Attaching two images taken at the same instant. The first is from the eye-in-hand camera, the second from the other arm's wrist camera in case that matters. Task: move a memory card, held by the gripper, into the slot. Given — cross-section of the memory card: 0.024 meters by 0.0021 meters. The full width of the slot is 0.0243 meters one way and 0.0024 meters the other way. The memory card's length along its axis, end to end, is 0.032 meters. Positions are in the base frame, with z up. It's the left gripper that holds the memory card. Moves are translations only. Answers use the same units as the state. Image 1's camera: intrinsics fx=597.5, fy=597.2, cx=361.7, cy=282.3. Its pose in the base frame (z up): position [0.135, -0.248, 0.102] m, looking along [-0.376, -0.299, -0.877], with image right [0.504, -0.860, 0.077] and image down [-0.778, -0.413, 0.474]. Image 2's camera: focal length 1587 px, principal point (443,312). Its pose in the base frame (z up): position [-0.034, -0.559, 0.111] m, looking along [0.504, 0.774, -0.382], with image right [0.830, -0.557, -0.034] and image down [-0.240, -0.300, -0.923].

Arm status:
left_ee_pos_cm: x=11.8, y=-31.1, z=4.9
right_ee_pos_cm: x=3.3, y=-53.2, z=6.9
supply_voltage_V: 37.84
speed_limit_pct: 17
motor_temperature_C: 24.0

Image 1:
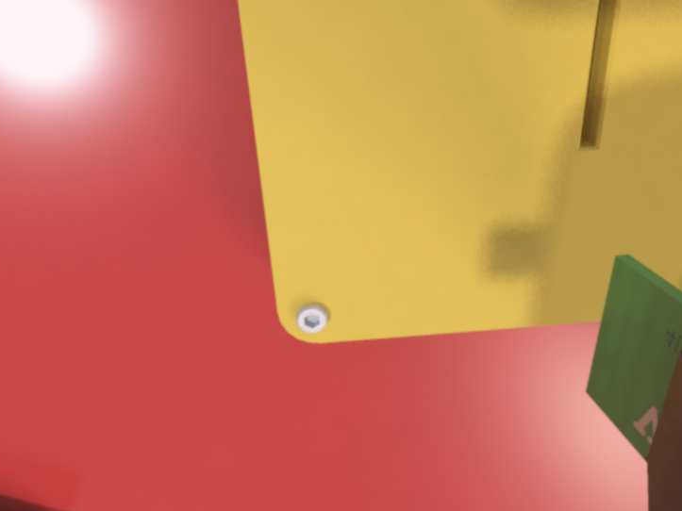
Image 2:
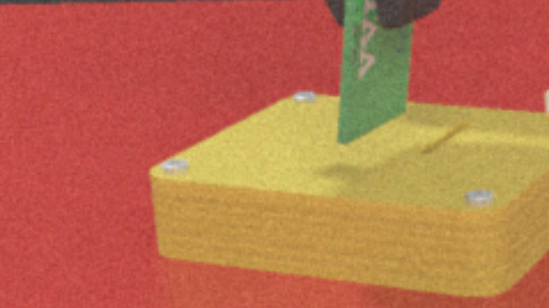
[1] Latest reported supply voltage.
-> 37.84 V
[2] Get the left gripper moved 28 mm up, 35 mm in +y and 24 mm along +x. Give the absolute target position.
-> x=14.2, y=-27.6, z=7.7
